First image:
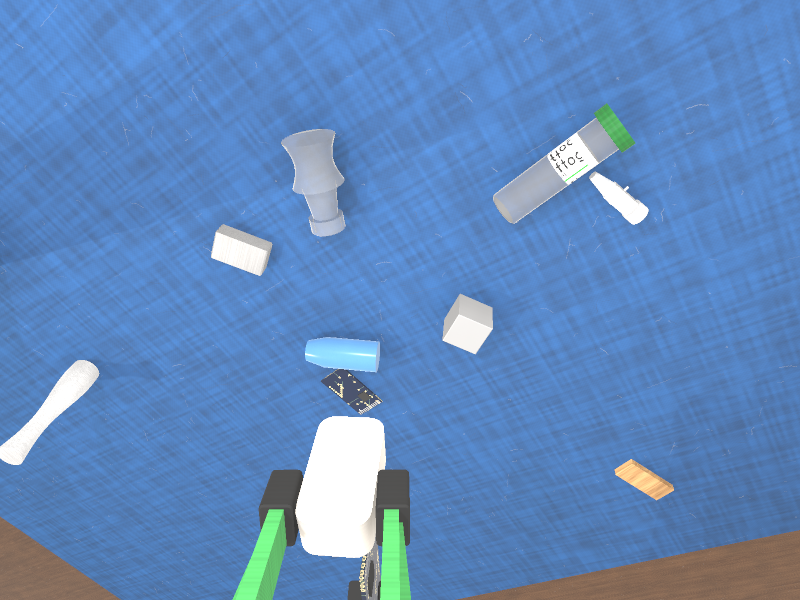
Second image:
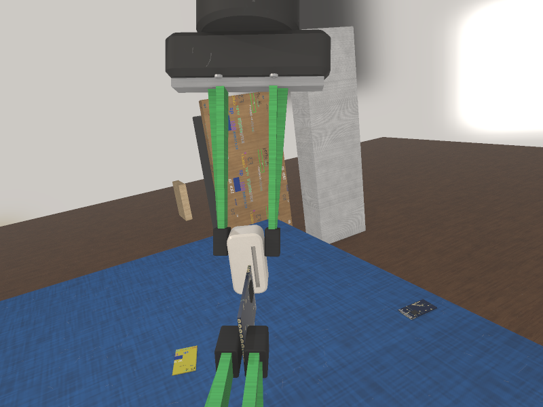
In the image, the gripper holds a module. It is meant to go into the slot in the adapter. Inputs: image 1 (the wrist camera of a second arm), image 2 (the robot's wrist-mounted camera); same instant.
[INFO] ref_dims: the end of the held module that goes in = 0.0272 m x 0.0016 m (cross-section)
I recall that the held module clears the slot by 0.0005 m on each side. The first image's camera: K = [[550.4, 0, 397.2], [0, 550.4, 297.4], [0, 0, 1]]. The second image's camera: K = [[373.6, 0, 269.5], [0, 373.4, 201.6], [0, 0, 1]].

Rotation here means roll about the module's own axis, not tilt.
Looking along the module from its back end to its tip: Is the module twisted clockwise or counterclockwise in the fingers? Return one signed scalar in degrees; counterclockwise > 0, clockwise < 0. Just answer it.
4
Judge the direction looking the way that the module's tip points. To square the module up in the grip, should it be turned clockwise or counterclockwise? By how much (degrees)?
4° clockwise
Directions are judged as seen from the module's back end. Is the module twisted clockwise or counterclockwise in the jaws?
counterclockwise
